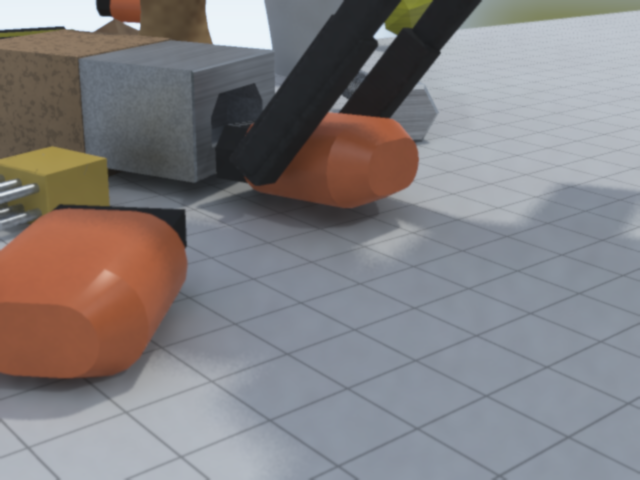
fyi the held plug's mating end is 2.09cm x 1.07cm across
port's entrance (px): (237, 113)
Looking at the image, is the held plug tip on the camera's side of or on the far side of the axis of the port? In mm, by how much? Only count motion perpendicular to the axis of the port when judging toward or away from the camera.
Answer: 1.9 mm to the camera's side
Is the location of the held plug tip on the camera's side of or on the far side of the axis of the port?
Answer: camera's side
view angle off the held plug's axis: 46°
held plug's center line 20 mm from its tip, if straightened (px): (332, 157)
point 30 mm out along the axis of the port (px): (361, 128)
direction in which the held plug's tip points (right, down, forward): [-0.76, -0.17, 0.63]
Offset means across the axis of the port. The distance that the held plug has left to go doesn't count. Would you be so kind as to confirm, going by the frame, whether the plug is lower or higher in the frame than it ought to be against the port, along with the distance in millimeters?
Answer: Lower, 6.6 mm
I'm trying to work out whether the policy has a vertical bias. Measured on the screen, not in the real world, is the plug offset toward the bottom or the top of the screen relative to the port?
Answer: Bottom
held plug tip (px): (249, 145)
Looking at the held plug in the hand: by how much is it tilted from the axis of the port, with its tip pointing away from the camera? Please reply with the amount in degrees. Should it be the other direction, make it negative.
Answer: 14
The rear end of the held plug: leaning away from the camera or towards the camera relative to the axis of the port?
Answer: towards
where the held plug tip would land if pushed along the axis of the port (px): (229, 142)
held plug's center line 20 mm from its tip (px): (319, 155)
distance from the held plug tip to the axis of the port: 6.9 mm
